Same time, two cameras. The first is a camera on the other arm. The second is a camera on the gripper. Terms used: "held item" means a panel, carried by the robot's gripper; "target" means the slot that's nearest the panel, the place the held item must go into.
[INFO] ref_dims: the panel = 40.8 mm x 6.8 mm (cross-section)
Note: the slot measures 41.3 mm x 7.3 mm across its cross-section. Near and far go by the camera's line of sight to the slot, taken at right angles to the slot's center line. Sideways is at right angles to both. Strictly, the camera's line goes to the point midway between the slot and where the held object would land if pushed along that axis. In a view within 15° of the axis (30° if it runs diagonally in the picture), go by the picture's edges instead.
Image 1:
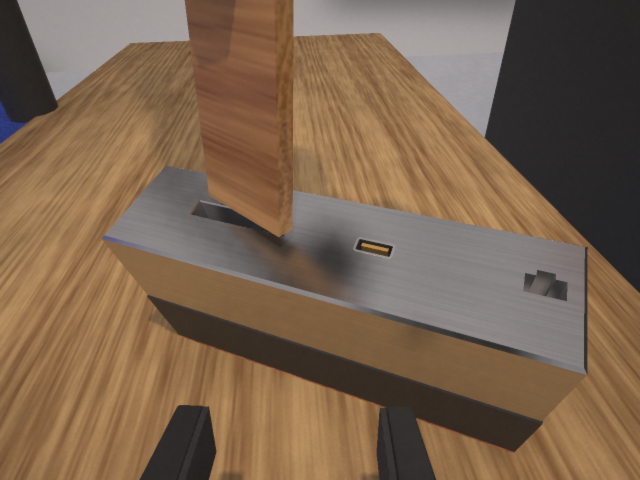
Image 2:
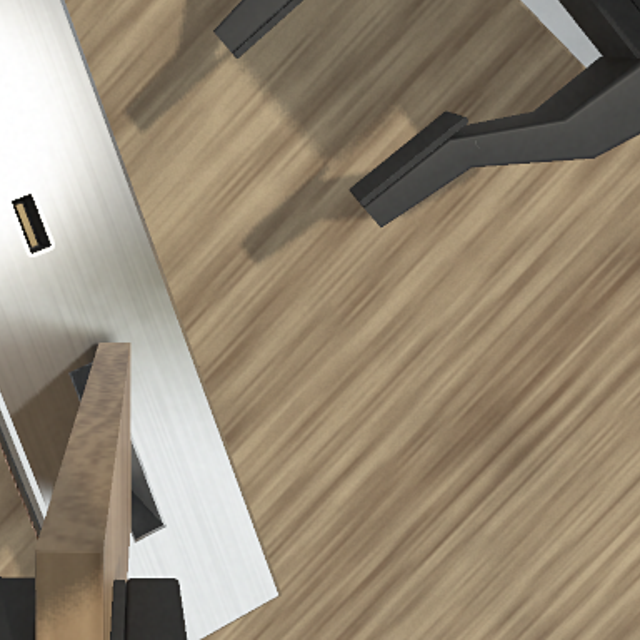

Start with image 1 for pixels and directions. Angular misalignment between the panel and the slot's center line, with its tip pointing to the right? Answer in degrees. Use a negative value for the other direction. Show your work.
Tip at (248, 212)
50 mm back along its center line: (239, 74)
If it were straight, that would be at (205, 93)
The difference has a component of 40.9 px to the right
At about 3.35 px/mm, that's 40.9 / 3.35 = 12.2 mm
Its rear end leans asin(12.2 / 50) = 14° that way, so its tip points to the left
Answer: -14
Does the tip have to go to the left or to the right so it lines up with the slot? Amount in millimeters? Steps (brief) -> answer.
Tip at (248, 212), slot at (239, 217)
Gap along the axis ≈ 4.4 mm
Pushed straight in, it lands at (251, 219)
Its miss has a component of 10.3 px to the right
Scale that way ≈ 2.6 px/mm
Offset = 10.3 / 2.6 = 4.0 mm
Answer: left, 4.0 mm
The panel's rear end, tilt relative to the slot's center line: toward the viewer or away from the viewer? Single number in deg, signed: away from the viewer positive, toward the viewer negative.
+12
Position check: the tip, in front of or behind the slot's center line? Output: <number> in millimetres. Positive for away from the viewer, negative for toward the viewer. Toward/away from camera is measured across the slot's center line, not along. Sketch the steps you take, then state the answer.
Image 1: tip at (248, 212), slot at (239, 217)
Image 2: tip at (115, 434), slot at (118, 451)
Let g be the gap along the axis, d the offset away from image 1's camera, and s the offset to the right in image 1
s ≈ 4.0 mm
In image 1 it looks 0.6 mm out along the axis: 0.72 g + 0.7 d - 0.01 s = 0.6
In image 2 it looks -2.0 mm across the axis (down is positive): 0.94 d + 0.34 s = -2.0
Solving: g = 4.4 mm, d = -3.6 mm
Answer: -3.6
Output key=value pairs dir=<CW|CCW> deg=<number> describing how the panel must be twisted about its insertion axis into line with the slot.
dir=CCW deg=20
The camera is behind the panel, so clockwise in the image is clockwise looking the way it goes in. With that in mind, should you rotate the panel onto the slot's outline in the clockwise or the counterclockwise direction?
Rotate it in the counterclockwise direction.
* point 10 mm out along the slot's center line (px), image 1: (232, 199)
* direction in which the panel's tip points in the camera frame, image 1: [-0.04, 0.82, 0.57]
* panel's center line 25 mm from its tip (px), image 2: (109, 476)
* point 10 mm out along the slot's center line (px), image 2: (131, 463)
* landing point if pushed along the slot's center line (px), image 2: (110, 429)
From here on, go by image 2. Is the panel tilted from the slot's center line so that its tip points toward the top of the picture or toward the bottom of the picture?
up
